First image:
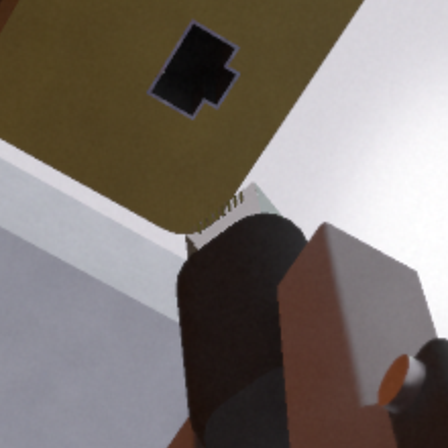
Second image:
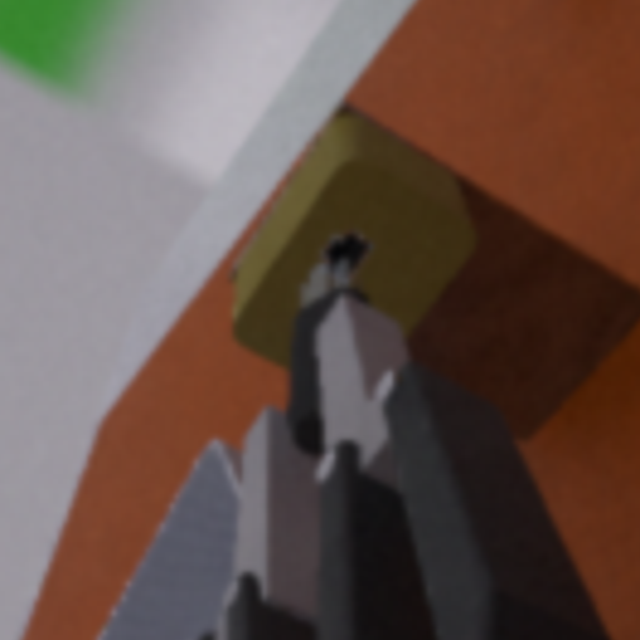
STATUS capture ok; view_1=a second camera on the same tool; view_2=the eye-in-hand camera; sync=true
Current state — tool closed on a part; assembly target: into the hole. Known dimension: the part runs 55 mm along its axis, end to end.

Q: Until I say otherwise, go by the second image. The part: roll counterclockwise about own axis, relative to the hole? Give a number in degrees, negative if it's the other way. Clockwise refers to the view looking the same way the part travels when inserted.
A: -20.8

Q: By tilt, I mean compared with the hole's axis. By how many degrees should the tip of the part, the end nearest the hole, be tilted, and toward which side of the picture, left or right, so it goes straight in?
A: 2.9° to the left

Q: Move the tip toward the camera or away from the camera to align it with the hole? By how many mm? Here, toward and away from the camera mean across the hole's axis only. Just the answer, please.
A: away, 10.4 mm

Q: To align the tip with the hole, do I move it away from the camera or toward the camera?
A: away
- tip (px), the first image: (234, 224)
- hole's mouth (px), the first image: (192, 70)
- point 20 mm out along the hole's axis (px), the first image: (193, 118)
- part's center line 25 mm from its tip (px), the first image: (248, 303)
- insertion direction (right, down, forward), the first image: [-0.01, -0.50, 0.87]
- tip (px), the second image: (333, 283)
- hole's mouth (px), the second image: (347, 257)
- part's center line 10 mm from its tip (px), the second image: (332, 305)
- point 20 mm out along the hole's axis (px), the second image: (351, 293)
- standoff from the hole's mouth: 33.7 mm
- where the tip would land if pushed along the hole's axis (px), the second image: (328, 221)
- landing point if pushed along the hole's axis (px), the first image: (228, 133)

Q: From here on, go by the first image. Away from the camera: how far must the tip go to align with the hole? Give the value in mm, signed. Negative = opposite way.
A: -10.0

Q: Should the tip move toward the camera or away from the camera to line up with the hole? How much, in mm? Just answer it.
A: toward, 10.0 mm

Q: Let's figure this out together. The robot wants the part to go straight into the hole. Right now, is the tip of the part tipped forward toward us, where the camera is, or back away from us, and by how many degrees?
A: Back away from us, 1.6 degrees.

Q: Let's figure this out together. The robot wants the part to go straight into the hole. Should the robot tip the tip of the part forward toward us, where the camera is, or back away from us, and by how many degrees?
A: Forward toward us, 1.6 degrees.
